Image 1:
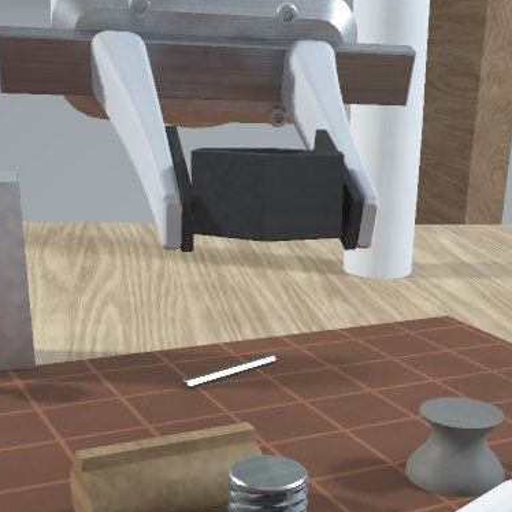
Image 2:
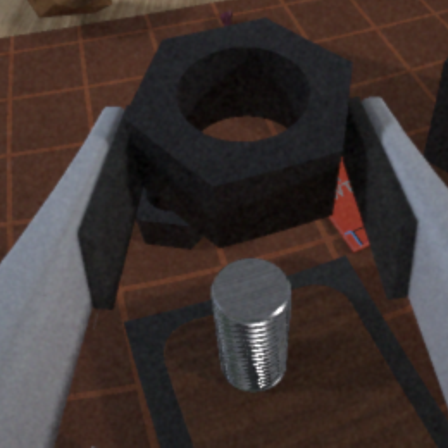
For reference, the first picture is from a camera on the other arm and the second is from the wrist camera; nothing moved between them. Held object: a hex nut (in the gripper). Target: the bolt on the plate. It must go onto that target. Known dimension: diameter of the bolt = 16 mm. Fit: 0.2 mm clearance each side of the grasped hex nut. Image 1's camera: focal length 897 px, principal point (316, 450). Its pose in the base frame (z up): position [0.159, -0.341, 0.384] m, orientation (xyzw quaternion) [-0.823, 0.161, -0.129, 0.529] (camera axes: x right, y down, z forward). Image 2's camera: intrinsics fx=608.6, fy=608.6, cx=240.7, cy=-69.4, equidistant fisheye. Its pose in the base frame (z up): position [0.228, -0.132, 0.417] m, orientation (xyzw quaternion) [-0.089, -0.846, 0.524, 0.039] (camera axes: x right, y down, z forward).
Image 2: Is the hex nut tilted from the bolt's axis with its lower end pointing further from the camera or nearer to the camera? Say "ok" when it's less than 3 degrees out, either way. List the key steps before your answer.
If it were straight, the hex nut would be seen about 42° from end-on
It's seen about 38° from end-on
Its rear end leans 42 - 38 = 4° nearer to the camera, so its lower end points further from the camera
Answer: further

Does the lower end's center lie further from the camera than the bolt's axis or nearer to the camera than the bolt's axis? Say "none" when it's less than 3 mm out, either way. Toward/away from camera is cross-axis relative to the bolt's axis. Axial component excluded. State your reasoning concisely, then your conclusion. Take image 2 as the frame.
Image 2: lower end at (245, 159), bolt at (251, 288)
Image 1: lower end at (268, 230), bolt at (268, 470)
Let g be the gap along the axis, d the offset away from image 2's camera, and s the offset to the right in image 2
s ≈ -0.2 mm
In image 2 it looks 17.8 mm out along the axis: 0.5 g + 0.87 d = 17.8
In image 1 it looks 43.2 mm out along the axis: 0.9 g - 0.42 d - 0.09 s = 43.2
Solving: g = 45.4 mm, d = -5.6 mm
Answer: nearer

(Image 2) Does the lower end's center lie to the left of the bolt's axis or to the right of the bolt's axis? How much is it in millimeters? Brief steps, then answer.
Lower end at (245, 159), bolt at (251, 288)
Gap along the axis ≈ 45.3 mm
Pushed straight on, it lands at (250, 311)
Its miss has a component of 1.0 px to the left
Scale that way ≈ 5.23 px/mm
Offset = 1.0 / 5.23 = 0.2 mm
Answer: 0.2 mm left
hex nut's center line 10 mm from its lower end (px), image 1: (269, 172)
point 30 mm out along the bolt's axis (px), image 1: (271, 321)
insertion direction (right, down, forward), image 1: [-0.04, 0.91, 0.41]
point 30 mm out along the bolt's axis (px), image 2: (248, 197)
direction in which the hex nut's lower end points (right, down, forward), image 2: [0.03, 0.87, 0.50]
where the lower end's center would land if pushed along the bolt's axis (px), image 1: (264, 459)
